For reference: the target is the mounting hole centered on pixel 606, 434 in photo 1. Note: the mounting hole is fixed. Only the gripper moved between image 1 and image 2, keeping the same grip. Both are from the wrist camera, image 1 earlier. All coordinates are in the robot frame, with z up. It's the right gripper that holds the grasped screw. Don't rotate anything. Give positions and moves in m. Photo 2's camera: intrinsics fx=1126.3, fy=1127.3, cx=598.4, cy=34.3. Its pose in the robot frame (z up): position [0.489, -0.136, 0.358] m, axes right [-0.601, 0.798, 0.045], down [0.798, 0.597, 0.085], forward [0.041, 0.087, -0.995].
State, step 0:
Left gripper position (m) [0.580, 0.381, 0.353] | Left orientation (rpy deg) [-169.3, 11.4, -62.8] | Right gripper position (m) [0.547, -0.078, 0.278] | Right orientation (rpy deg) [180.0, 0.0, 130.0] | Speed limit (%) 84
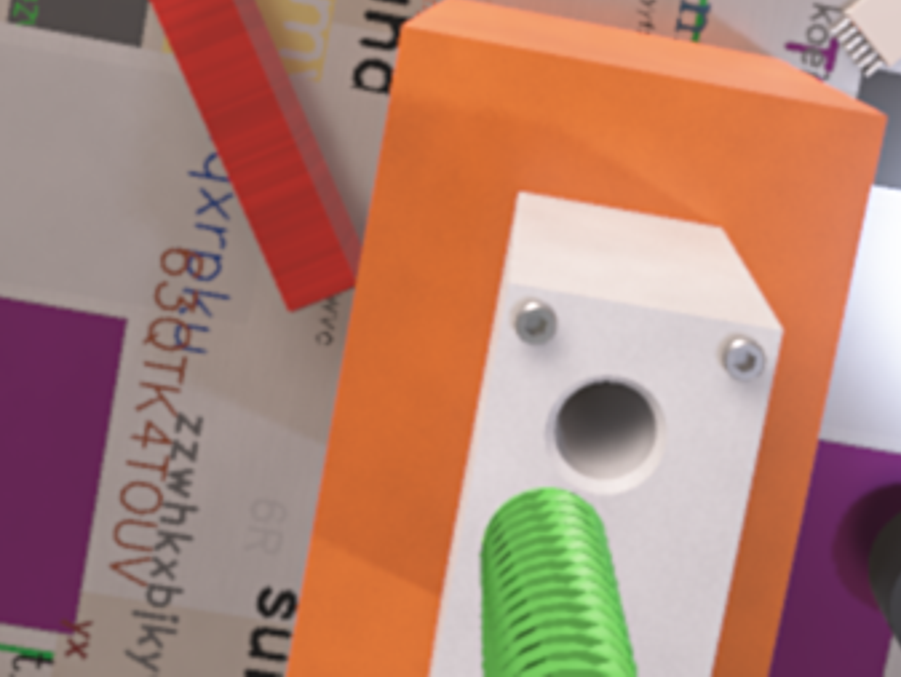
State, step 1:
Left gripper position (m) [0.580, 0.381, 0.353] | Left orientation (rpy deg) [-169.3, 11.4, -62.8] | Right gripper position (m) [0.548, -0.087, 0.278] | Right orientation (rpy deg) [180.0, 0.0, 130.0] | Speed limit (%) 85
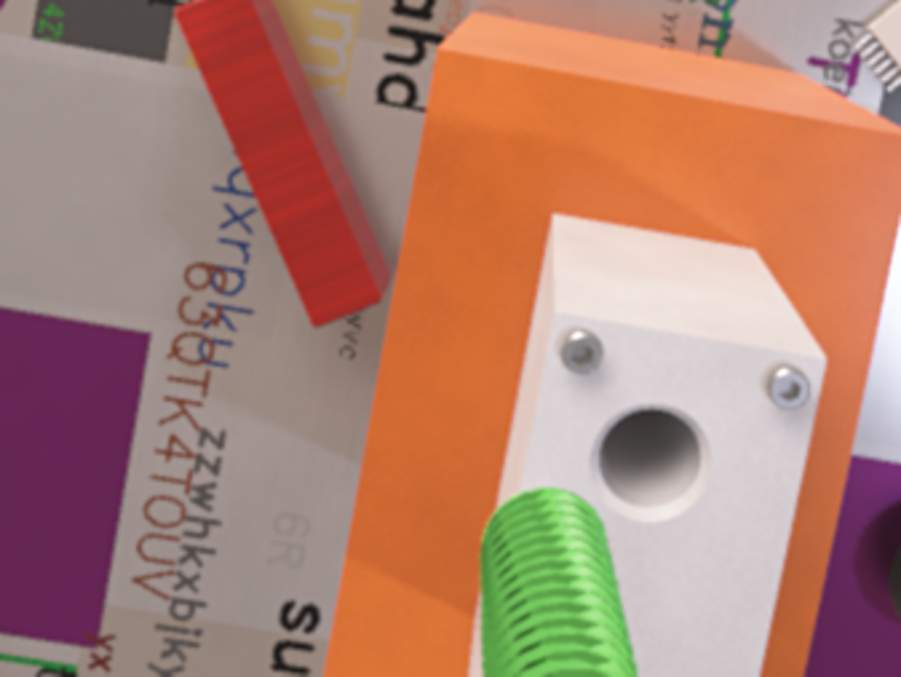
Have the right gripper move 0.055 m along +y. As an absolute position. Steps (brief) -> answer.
Now at [0.548, -0.087, 0.278]
Move by [0.000, 0.055, 0.000]
x: 0.548 + 0.000 = 0.548
y: -0.087 + 0.055 = -0.032
z: 0.278 + 0.000 = 0.278
Answer: [0.548, -0.032, 0.278]
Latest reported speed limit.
85%
